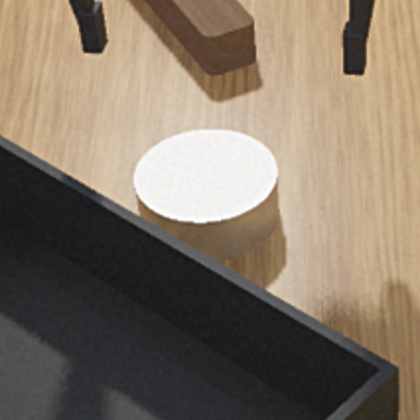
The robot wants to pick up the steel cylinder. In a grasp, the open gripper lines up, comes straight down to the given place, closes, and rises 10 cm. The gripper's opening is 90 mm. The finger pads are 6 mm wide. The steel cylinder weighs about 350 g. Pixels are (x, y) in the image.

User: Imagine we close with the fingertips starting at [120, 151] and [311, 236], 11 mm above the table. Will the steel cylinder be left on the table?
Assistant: No
